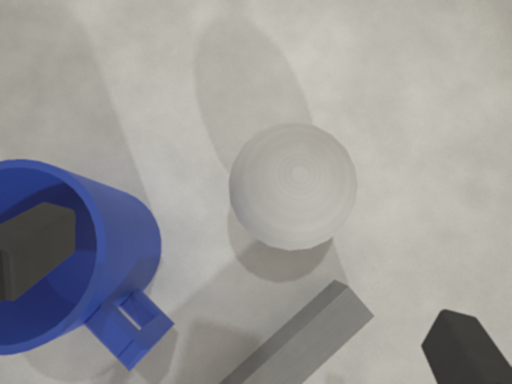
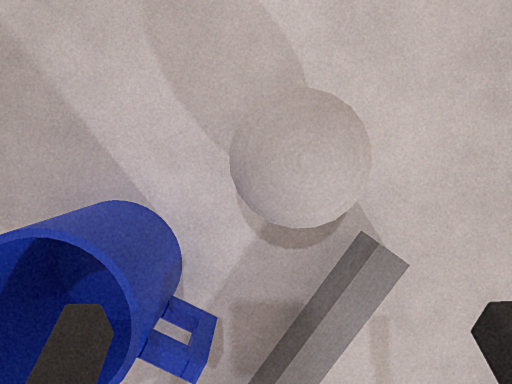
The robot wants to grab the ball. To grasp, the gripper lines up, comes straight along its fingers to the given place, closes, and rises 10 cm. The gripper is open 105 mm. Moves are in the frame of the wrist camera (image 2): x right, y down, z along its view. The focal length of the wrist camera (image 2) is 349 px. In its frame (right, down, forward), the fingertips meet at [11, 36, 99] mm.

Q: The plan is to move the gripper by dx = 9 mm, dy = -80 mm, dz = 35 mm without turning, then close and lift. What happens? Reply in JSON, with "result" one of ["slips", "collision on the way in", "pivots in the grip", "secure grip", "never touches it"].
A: {"result": "never touches it"}

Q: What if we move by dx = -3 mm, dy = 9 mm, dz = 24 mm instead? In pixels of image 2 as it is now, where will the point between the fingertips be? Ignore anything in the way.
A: [276, 318]
